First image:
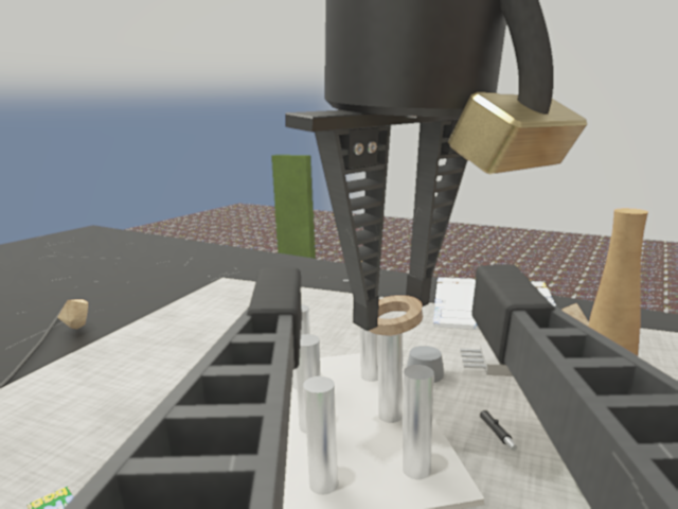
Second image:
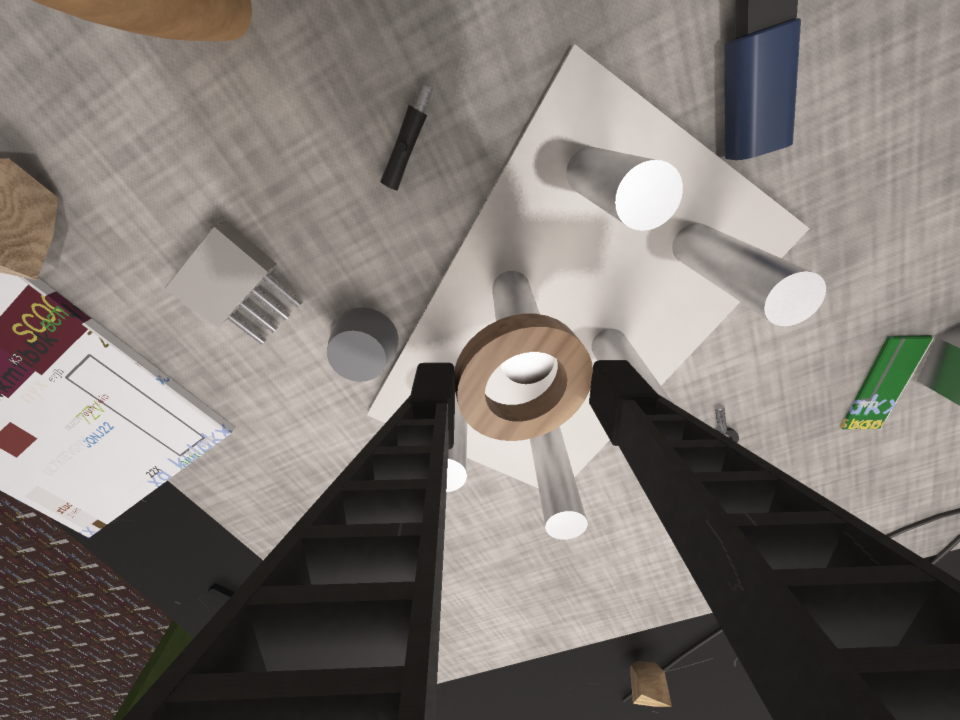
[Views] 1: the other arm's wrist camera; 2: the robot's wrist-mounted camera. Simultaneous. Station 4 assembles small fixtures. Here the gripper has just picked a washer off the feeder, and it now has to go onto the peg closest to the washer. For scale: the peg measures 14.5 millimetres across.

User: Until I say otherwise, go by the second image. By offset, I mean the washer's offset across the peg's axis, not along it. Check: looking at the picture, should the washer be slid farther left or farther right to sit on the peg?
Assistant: Farther right
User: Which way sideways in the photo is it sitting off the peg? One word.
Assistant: left
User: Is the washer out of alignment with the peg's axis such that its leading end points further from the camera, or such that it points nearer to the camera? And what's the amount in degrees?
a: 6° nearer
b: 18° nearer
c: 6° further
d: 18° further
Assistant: a
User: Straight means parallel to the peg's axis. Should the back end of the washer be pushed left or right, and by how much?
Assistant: Left, 9°
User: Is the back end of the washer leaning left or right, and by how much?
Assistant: Right, 9°
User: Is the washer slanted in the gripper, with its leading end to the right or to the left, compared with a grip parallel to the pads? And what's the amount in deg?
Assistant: 9° left
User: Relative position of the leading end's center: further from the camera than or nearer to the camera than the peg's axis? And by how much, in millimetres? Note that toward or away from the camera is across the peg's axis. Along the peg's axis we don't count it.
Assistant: 1 mm nearer
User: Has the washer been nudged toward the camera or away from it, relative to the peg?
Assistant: Toward it
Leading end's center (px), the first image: (393, 320)
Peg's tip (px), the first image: (390, 330)
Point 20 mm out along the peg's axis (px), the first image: (390, 298)
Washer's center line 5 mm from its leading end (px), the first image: (392, 312)
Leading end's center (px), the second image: (518, 372)
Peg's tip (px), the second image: (527, 361)
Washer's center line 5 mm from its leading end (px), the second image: (524, 384)
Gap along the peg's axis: 6 mm
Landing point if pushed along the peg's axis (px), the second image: (516, 361)
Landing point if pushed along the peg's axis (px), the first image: (393, 329)
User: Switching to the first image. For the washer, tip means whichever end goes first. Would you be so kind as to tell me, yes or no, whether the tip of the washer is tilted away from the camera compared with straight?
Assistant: Yes
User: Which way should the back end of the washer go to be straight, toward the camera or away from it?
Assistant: Away from the camera, by 5°.
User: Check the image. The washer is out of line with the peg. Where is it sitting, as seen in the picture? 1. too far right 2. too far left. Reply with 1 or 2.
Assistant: 1
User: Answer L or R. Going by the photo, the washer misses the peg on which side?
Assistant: R
